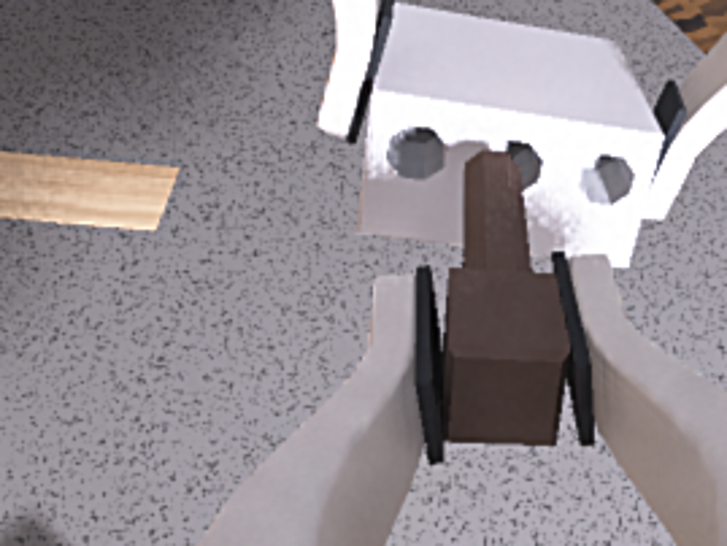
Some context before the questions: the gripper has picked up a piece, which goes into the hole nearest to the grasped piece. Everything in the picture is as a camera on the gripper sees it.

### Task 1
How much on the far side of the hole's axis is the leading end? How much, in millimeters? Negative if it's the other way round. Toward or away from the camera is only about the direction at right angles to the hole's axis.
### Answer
-3
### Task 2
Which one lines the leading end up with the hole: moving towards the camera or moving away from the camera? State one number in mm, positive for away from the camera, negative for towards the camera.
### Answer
3
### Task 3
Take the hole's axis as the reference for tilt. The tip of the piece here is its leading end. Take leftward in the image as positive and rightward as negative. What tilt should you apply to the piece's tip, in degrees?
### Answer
1.7°
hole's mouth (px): [513, 166]
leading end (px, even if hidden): [491, 174]
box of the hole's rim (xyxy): [484, 139, 543, 193]
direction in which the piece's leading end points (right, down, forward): [-0.09, -0.50, 0.86]
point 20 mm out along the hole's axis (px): [522, 217]
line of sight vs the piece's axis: 25.4 degrees
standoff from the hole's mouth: 8 mm
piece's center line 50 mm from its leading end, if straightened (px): [511, 333]
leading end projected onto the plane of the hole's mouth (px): [489, 154]
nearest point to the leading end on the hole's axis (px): [517, 186]
